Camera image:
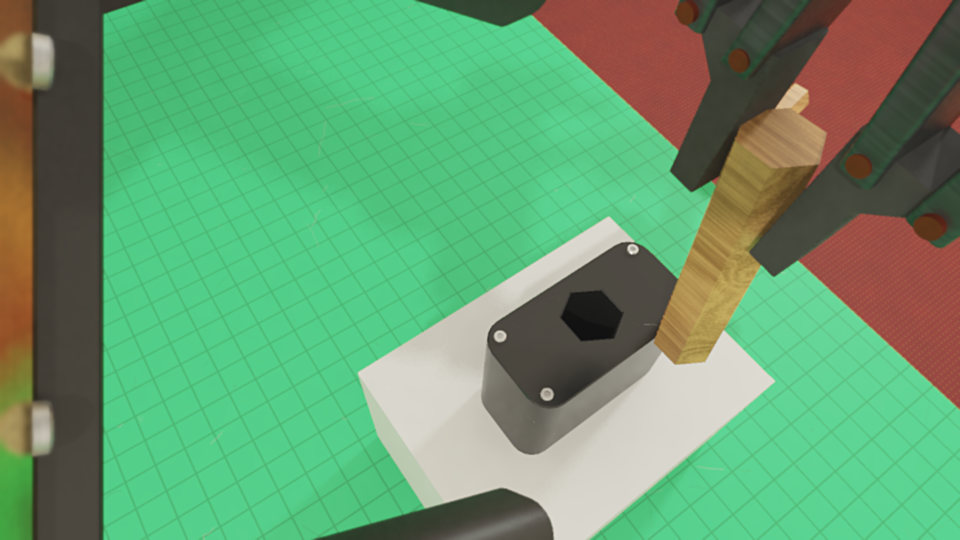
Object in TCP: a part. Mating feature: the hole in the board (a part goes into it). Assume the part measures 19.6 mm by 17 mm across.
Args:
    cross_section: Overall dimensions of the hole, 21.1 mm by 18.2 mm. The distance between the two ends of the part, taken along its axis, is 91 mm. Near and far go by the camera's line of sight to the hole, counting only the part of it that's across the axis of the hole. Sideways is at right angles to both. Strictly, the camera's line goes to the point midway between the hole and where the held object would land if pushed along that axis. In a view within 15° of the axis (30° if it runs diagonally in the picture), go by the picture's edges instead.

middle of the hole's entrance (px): (591, 314)
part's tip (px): (683, 340)
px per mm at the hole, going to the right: 3.0
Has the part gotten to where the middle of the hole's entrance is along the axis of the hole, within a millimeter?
yes
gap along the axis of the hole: 0.9 mm
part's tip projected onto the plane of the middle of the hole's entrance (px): (682, 341)
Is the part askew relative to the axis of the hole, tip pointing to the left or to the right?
right
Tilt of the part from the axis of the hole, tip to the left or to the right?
right
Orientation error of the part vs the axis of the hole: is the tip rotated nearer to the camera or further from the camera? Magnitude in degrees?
0.3° nearer
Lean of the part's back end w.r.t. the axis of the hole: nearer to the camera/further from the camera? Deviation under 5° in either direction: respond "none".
none
